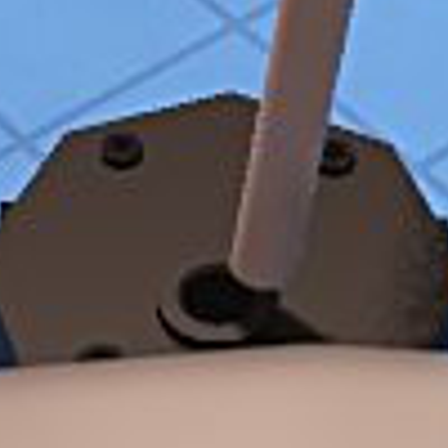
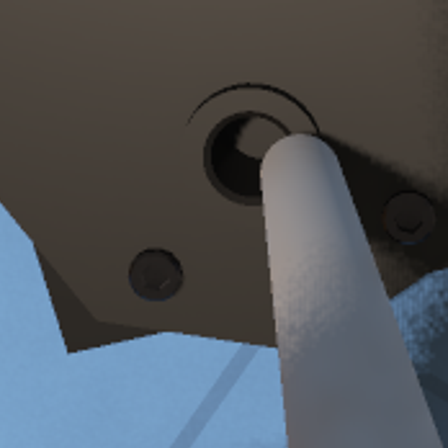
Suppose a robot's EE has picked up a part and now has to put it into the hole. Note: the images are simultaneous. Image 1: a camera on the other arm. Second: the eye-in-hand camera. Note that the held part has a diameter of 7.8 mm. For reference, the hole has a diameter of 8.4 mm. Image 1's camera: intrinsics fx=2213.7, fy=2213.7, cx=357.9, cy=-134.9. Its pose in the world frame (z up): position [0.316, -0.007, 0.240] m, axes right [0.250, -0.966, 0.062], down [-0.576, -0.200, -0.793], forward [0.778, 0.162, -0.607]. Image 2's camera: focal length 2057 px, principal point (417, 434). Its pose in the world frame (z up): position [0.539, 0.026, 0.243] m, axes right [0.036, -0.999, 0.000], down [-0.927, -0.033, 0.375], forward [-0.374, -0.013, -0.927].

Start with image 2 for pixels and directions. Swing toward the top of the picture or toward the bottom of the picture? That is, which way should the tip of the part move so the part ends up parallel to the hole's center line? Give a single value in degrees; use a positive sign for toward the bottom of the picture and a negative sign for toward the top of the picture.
-6.5
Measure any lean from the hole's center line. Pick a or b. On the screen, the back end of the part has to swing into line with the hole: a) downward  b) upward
a
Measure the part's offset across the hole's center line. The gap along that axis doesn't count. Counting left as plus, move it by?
5.3 mm
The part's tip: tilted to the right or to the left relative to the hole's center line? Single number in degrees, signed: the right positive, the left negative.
-5.0
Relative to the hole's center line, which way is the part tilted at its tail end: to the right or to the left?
right
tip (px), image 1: (263, 266)
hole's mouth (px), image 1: (218, 293)
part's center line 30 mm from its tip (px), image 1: (304, 62)
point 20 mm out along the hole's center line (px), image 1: (222, 174)
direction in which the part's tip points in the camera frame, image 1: [-0.17, 0.83, 0.52]
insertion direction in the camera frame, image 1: [-0.06, 0.79, 0.61]
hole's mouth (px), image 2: (251, 159)
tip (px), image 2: (300, 174)
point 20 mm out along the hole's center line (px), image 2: (235, 213)
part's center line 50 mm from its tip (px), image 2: (322, 271)
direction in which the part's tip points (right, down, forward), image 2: [-0.09, -0.27, 0.96]
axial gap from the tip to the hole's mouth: 6.3 mm
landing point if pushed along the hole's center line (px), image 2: (303, 158)
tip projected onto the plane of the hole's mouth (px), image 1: (261, 302)
